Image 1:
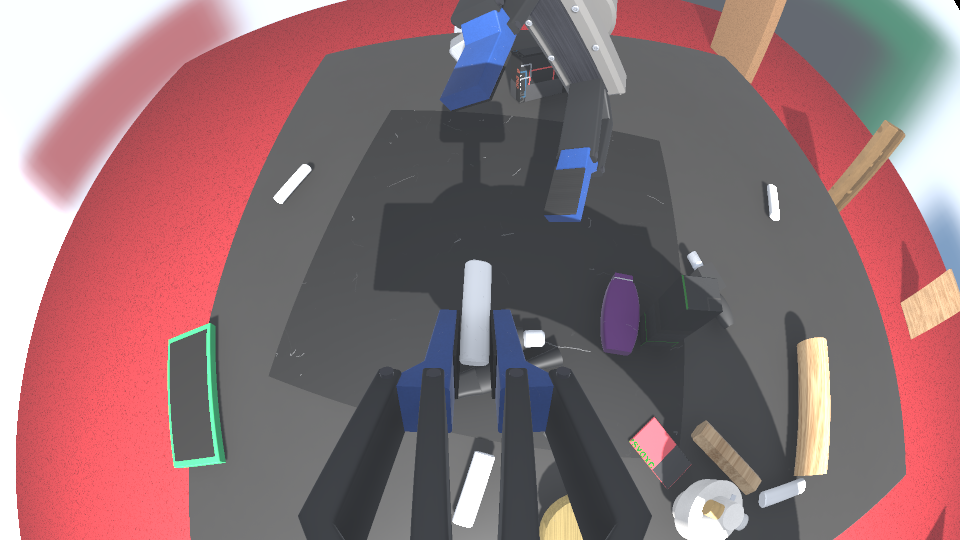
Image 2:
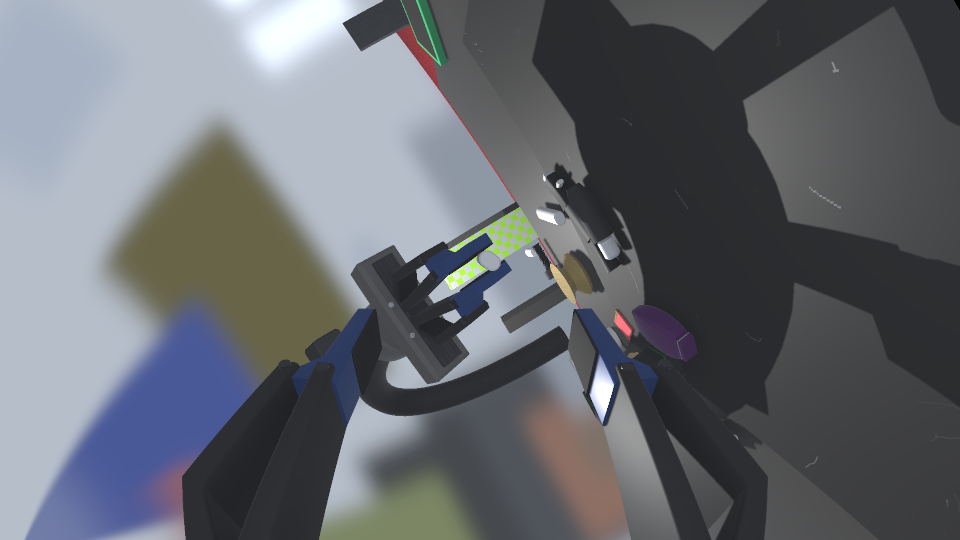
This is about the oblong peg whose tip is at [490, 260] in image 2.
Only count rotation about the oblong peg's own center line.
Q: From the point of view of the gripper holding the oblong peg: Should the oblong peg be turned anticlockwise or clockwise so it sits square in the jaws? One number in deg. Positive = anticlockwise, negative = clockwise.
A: 17.1

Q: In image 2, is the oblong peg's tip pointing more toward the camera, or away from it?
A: toward
